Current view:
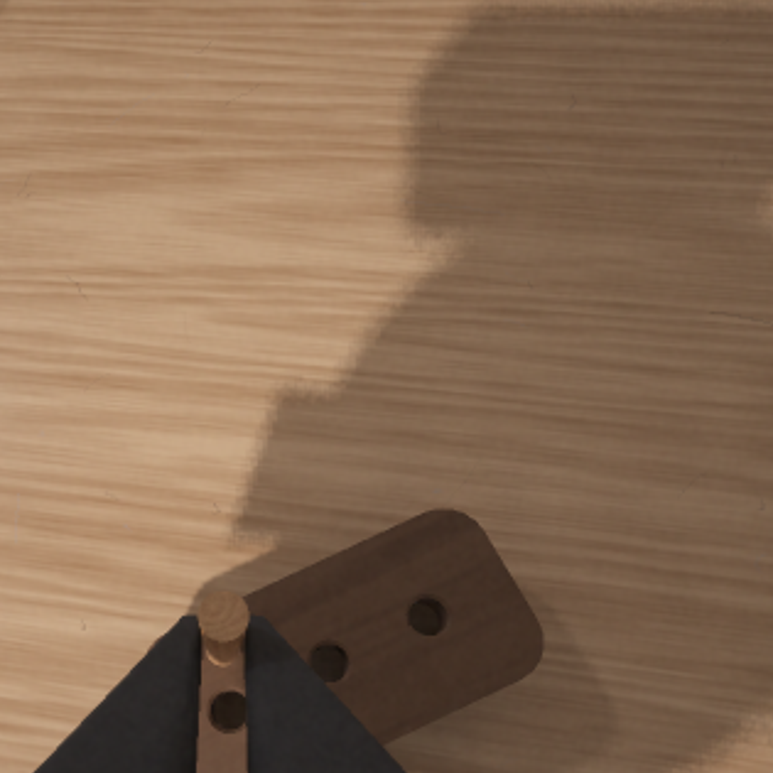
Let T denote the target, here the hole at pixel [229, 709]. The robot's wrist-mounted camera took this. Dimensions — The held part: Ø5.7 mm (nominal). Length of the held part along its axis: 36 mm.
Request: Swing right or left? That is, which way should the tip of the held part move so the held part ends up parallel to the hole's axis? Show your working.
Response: Tip at (223, 649)
30 mm back along its center line: (223, 623)
If it were straight, that would be at (199, 623)
The difference has a component of 24.2 px right
At about 8.26 px/mm, that's 24.2 / 8.26 = 2.9 mm
Its tail end leans asin(2.9 / 30) = 6° that way, so its tip points left
Answer: right

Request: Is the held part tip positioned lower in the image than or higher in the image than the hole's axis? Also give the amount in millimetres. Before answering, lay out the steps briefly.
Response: Tip at (223, 649), hole at (229, 709)
Gap along the axis ≈ 1.4 mm
Pushed straight in, it lands at (223, 650)
Its miss has a component of 59.6 px up in the image
Scale that way ≈ 5.89 px/mm
Offset = 59.6 / 5.89 = 10.1 mm
Answer: higher, 10.1 mm

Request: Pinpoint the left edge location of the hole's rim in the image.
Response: (210, 709)

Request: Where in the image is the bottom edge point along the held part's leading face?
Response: (223, 666)
